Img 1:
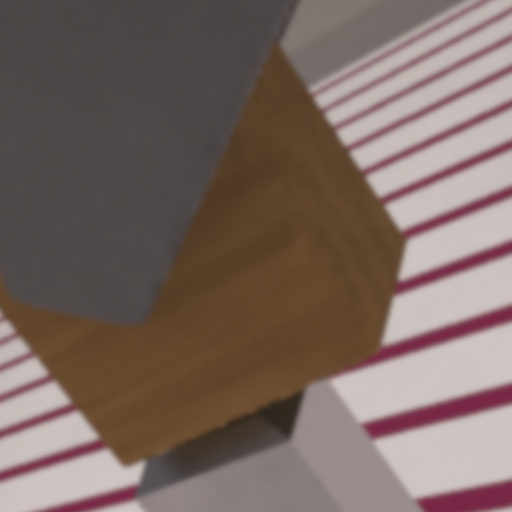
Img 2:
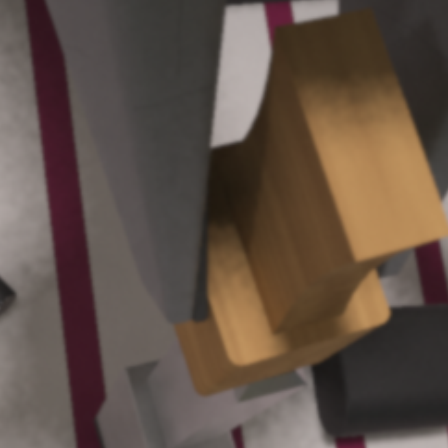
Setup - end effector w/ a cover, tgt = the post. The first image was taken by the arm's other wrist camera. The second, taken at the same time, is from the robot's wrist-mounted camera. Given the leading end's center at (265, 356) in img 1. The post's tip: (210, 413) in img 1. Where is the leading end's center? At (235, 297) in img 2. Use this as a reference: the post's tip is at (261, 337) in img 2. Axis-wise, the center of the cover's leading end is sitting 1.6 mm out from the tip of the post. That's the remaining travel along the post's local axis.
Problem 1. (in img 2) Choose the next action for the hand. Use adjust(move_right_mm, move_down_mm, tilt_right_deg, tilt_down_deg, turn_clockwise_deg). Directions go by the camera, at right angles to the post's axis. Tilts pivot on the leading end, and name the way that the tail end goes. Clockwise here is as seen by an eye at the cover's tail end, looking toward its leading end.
adjust(4.1, 4.9, 3, -2, 2)
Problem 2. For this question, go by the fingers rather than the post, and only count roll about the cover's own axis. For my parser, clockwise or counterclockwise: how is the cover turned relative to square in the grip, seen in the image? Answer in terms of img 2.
counterclockwise
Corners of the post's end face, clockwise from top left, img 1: (166, 412), (277, 364), (259, 414), (145, 460)
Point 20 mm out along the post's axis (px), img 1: (65, 225)
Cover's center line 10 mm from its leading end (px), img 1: (194, 258)
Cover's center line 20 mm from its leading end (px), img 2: (277, 243)
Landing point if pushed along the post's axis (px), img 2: (232, 300)
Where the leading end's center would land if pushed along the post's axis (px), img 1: (275, 371)
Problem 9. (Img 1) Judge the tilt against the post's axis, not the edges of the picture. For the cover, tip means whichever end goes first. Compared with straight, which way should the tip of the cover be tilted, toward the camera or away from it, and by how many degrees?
Away from the camera, 4°
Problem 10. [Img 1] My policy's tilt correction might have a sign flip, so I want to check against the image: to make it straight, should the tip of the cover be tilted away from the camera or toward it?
The tip should be tilted away from the camera.
